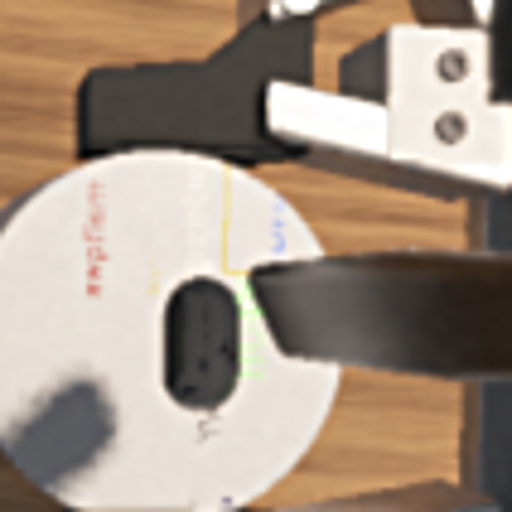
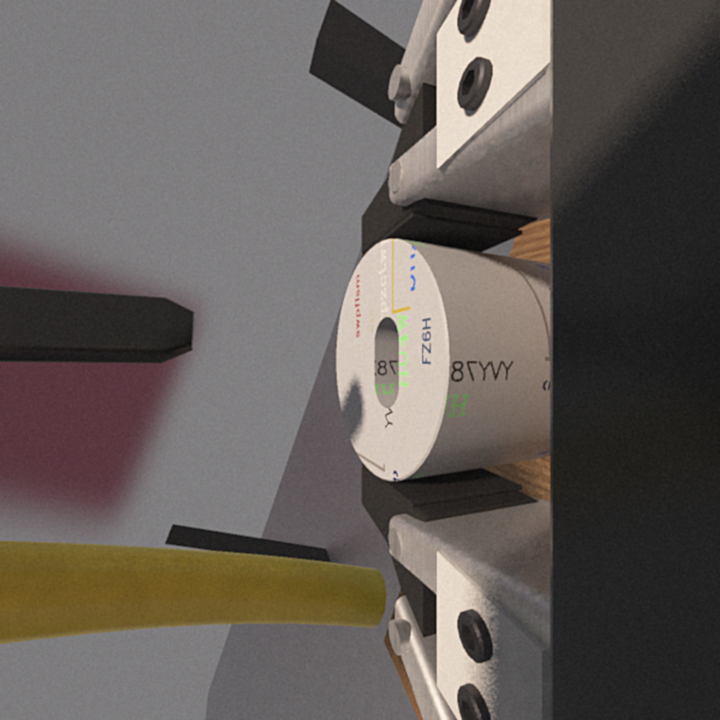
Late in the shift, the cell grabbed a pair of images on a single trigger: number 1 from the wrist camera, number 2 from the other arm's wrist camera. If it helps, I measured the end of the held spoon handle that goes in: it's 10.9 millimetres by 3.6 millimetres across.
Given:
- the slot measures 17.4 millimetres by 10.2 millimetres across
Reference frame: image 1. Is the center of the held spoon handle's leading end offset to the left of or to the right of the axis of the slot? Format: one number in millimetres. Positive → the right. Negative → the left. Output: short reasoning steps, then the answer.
Leading end at (268, 310), slot at (201, 344)
Gap along the axis ≈ 33.3 mm
Pushed straight in, it lands at (202, 305)
Its miss has a component of 0.6 px to the right
Scale that way ≈ 7.81 px/mm
Offset = 0.6 / 7.81 = 0.1 mm
=> 0.1
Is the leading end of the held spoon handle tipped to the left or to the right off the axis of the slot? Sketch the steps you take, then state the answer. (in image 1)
Leading end at (268, 310)
50 mm back along its center line: (407, 313)
If it were straight, that would be at (425, 323)
The difference has a component of 18.6 px to the left
At about 11.74 px/mm, that's 18.6 / 11.74 = 1.6 mm
Its tail end leans asin(1.6 / 50) = 2° that way, so its leading end points to the right
=> Right
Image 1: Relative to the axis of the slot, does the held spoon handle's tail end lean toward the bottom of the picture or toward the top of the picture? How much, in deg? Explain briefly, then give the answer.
Leading end at (268, 310)
50 mm back along its center line: (407, 313)
If it were straight, that would be at (425, 323)
The difference has a component of 9.8 px toward the top of the picture
At about 12.45 px/mm, that's 9.8 / 12.45 = 0.8 mm
Its tail end leans asin(0.8 / 50) = 1° that way, so its leading end points toward the bottom of the picture
=> 1° up
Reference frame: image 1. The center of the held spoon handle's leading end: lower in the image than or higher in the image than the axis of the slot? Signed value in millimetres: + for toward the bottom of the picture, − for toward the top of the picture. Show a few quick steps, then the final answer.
Leading end at (268, 310), slot at (201, 344)
Gap along the axis ≈ 33.3 mm
Pushed straight in, it lands at (202, 305)
Its miss has a component of 39.0 px toward the top of the picture
Scale that way ≈ 7.9 px/mm
Offset = 39.0 / 7.9 = 4.9 mm
=> -4.9
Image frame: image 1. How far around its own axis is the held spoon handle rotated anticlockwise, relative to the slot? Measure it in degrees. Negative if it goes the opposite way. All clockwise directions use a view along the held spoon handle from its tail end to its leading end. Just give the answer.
26
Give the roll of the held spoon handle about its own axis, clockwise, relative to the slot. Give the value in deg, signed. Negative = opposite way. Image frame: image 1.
-26
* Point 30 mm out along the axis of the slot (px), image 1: (260, 355)
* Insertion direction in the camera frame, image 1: [-0.36, -0.04, 0.93]
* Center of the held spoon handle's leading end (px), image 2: (193, 330)
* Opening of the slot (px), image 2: (385, 362)
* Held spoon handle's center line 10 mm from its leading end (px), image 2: (116, 327)
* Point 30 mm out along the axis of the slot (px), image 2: (216, 362)
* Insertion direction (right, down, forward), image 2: [0.92, 0.00, 0.40]
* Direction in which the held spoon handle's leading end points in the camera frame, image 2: [0.93, 0.01, 0.37]
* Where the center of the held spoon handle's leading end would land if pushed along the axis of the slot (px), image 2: (385, 336)
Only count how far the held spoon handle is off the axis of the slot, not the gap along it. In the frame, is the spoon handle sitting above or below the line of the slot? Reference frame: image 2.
Above
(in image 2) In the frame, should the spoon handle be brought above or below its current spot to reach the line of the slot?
Below
